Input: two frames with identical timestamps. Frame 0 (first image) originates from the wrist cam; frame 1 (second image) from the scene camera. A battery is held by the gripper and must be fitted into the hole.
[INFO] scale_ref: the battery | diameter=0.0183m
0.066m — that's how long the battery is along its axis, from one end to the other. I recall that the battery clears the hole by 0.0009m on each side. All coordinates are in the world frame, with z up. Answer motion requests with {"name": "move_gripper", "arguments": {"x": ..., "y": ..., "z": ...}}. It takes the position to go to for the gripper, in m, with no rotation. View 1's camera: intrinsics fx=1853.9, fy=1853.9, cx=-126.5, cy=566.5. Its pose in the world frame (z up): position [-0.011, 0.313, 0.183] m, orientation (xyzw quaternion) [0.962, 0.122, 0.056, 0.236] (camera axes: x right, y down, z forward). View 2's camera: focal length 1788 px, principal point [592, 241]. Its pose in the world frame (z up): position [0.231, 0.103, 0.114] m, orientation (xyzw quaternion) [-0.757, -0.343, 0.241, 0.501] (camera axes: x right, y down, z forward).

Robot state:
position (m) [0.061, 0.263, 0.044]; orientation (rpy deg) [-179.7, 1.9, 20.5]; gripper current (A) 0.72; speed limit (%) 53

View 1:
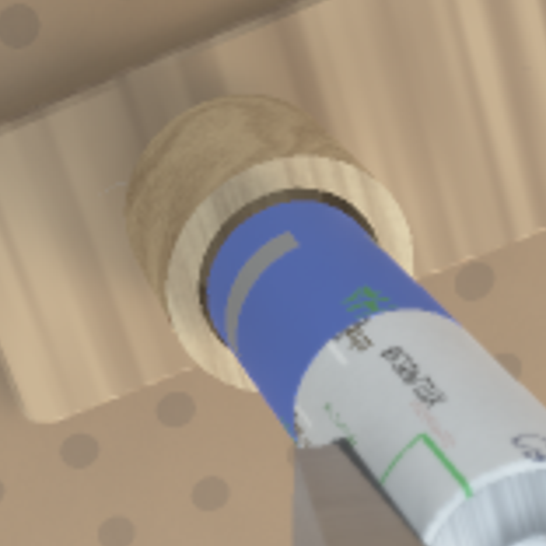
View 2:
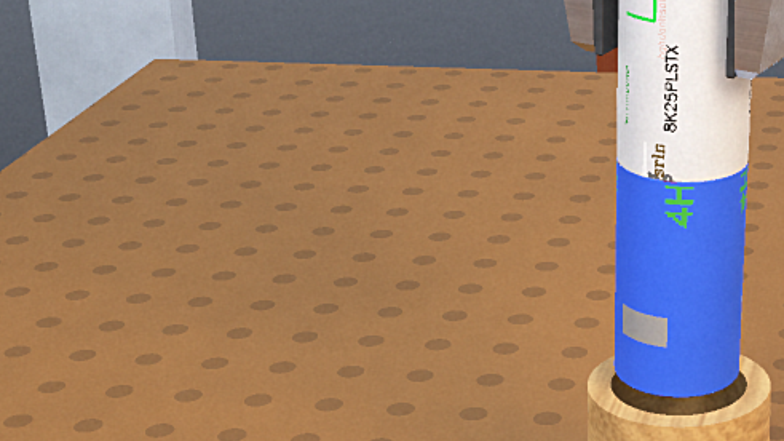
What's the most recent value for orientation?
[-179.7, 1.9, 20.5]
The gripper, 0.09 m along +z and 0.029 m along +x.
{"name": "move_gripper", "arguments": {"x": 0.090, "y": 0.263, "z": 0.134}}
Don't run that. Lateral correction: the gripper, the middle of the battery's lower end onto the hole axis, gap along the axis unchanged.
{"name": "move_gripper", "arguments": {"x": 0.062, "y": 0.263, "z": 0.044}}
